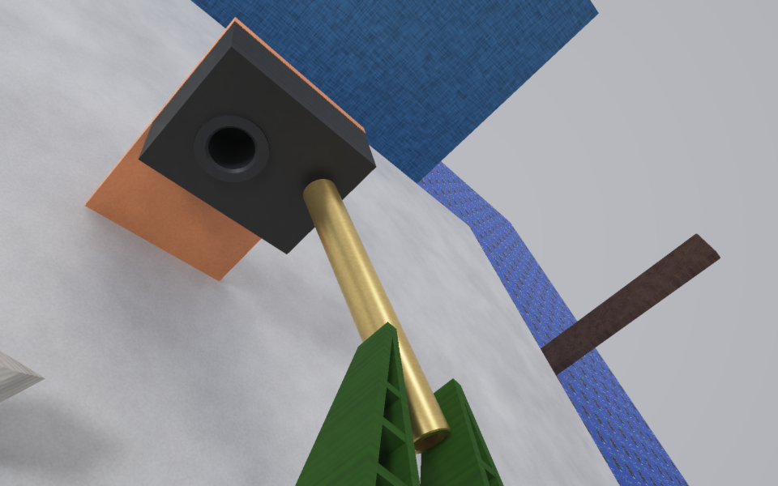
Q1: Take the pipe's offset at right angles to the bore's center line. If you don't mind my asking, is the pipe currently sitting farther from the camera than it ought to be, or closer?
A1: farther
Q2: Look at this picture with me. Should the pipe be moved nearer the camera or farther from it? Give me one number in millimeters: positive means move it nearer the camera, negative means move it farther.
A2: +14 mm
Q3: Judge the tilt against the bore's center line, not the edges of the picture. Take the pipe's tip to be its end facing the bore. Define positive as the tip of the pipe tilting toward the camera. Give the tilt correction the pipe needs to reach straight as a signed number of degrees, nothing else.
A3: -12
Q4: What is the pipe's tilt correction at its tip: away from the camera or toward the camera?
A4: The tip needs 12° away from the camera.
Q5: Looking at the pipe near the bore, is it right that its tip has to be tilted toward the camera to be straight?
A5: No
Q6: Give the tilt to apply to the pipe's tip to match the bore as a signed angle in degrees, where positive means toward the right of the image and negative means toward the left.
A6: +12°
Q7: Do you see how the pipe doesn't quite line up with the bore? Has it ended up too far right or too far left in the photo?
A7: It's ended up too far right.
